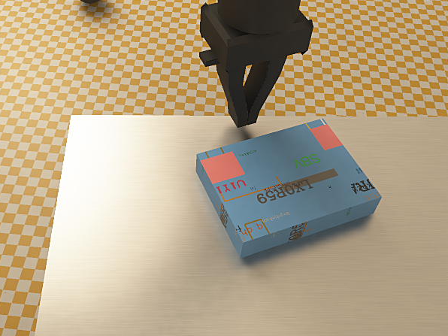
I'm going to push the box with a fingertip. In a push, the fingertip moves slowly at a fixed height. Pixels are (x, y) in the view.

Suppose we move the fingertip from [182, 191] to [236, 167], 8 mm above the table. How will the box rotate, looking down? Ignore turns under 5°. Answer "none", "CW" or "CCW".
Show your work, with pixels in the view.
In the view, it goes mostly right.
The center of mass is at [284, 183].
The push's line passes above the center of mass.
Pushing right, above the center of mass, turns it clockwise.
Answer: CW
